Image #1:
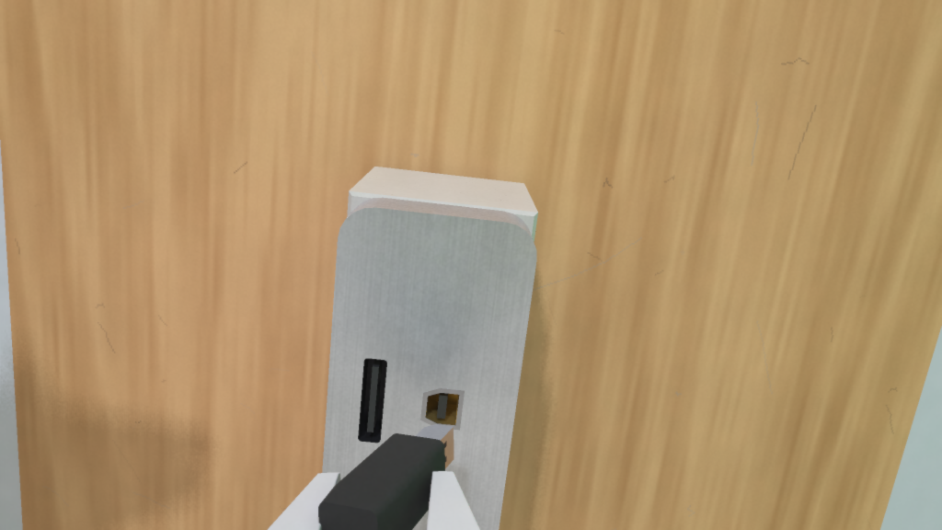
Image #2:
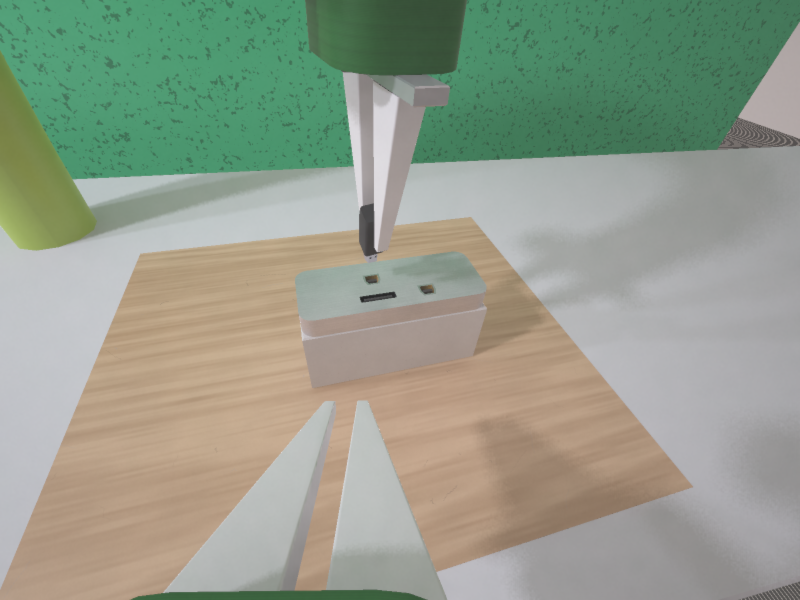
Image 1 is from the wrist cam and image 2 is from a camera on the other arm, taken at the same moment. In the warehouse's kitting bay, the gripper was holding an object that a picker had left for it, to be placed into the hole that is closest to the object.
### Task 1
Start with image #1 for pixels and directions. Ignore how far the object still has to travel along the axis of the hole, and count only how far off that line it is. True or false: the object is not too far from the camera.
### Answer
True
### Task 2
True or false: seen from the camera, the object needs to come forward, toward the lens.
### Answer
False
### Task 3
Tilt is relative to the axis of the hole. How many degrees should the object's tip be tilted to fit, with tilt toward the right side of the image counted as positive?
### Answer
-20°
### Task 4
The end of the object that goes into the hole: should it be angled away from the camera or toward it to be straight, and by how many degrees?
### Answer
Toward the camera, 3°
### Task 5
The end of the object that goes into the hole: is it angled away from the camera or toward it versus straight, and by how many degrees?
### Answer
Away from the camera, 3°
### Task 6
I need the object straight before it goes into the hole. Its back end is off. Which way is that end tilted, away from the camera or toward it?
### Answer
Toward the camera.
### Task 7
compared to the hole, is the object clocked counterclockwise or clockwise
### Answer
counterclockwise
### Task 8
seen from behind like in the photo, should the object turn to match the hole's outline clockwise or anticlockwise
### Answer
clockwise
